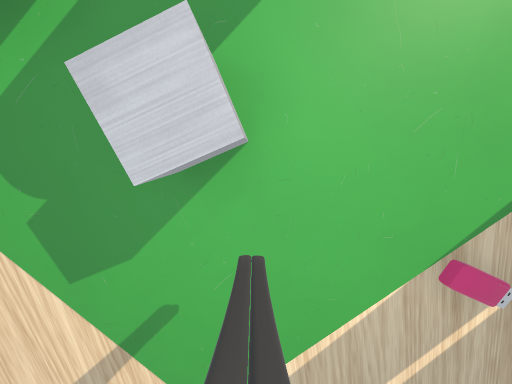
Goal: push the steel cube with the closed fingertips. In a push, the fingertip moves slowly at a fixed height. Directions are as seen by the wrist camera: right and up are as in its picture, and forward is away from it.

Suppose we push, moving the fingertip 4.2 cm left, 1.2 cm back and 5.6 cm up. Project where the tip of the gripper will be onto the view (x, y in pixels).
(145, 129)

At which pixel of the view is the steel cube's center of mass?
(181, 112)

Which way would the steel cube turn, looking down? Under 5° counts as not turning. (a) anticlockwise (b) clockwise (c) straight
b
